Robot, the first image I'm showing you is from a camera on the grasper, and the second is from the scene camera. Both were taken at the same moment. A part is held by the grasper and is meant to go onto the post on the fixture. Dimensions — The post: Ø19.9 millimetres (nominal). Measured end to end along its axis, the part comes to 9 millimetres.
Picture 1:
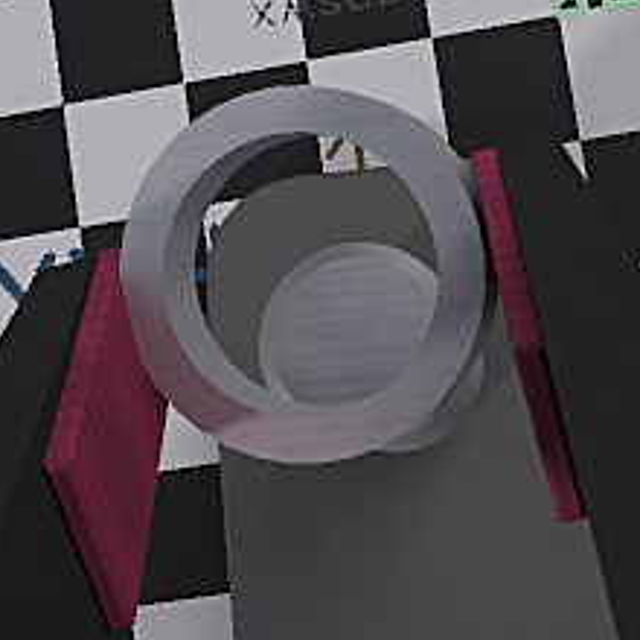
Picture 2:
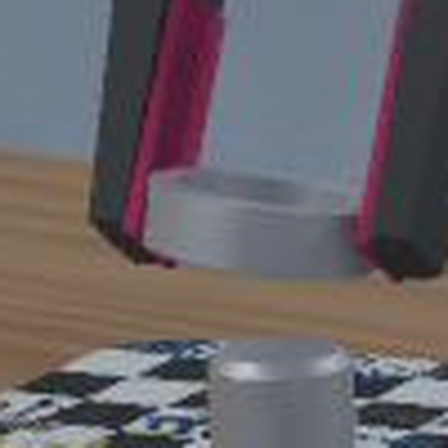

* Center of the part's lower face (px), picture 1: x=323, y=270
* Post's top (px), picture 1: x=357, y=343
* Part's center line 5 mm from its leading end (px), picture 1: x=309, y=273
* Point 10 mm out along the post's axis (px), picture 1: x=344, y=336
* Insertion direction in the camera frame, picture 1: [0.14, 0.11, 0.98]
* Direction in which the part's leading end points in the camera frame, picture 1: [0.24, -0.04, 0.97]
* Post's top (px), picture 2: x=280, y=349
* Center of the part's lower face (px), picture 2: x=259, y=256
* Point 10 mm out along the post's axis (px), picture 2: x=277, y=278
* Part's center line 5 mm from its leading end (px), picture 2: x=264, y=220
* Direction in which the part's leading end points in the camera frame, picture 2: [-0.14, 0.99, 0.08]
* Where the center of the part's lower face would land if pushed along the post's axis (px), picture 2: x=262, y=359
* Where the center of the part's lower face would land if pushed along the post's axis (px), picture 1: x=343, y=286

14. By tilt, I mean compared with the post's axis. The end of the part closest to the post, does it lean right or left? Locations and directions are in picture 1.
It leans right.

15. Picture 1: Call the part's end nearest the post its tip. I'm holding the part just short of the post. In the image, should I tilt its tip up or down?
Down

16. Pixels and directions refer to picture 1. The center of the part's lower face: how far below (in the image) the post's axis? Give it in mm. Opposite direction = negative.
-5.5

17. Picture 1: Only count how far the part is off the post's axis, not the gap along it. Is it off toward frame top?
Yes
